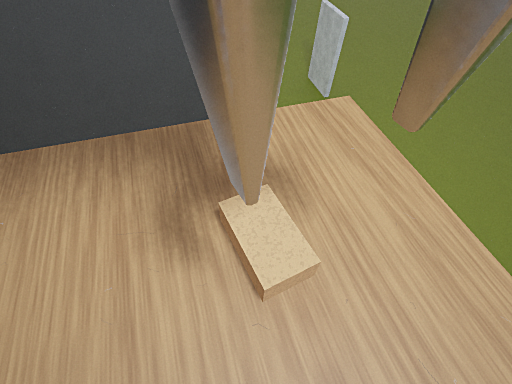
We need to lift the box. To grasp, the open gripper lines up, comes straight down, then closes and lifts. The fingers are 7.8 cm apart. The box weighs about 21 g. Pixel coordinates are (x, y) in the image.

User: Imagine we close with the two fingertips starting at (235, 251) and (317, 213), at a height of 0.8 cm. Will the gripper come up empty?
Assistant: No
